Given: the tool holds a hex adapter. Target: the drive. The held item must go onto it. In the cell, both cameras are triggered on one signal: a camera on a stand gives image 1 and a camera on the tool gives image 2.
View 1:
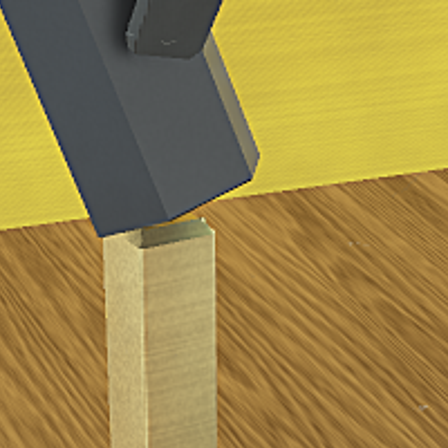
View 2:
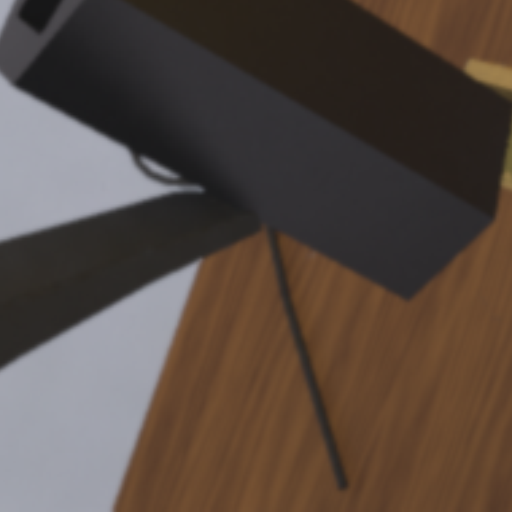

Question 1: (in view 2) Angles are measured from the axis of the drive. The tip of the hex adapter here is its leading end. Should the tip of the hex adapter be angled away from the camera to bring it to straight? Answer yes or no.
yes
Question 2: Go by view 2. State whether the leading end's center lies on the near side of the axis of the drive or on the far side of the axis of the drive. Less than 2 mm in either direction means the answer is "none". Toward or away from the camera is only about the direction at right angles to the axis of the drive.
none
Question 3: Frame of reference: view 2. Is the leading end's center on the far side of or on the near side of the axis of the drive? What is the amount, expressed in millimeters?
far side, 1.6 mm
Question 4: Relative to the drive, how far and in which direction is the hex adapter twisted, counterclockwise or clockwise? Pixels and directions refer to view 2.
It's twisted 4° clockwise.
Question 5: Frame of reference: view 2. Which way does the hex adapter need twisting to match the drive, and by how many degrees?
Counterclockwise, 4°
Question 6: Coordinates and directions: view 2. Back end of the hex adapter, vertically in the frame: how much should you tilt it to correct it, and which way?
19°, down
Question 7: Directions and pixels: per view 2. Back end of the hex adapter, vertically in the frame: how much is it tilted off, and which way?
19°, up
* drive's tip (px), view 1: (158, 214)
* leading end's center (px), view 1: (180, 197)
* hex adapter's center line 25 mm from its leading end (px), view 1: (111, 29)
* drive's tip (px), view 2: (483, 121)
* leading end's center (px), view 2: (433, 185)
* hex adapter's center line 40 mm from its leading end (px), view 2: (134, 9)
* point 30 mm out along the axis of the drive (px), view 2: (279, 87)
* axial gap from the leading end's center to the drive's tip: 5.1 mm
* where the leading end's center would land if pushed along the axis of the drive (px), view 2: (465, 189)
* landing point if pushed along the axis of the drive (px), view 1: (181, 231)
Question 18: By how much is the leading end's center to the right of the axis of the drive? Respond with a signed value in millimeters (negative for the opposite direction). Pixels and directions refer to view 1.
3.3
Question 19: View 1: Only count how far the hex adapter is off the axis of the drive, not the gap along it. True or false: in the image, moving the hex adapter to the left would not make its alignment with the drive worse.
True
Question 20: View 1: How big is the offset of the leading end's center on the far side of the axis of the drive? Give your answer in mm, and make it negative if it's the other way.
-7.1
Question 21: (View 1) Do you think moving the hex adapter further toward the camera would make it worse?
Yes
